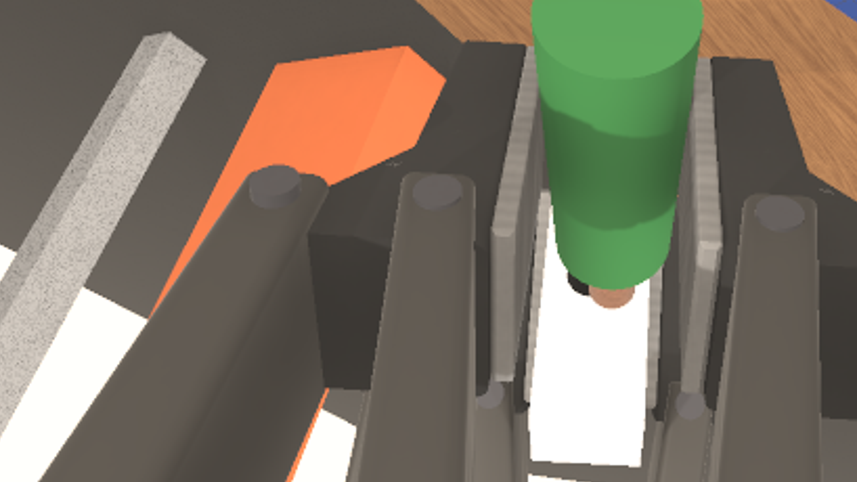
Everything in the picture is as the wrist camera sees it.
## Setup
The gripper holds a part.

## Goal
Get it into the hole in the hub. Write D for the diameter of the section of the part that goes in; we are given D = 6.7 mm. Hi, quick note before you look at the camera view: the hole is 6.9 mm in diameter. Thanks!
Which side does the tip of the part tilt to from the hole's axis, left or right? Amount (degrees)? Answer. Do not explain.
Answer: 1 deg right
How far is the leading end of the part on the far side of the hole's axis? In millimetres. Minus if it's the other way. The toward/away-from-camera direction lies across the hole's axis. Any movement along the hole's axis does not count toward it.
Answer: -5.0
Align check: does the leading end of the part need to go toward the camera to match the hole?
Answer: no
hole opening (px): (589, 275)
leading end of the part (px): (612, 291)
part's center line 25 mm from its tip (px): (613, 195)
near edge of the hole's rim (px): (589, 296)
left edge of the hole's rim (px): (567, 274)
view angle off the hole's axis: 29 deg
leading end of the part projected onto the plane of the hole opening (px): (611, 306)
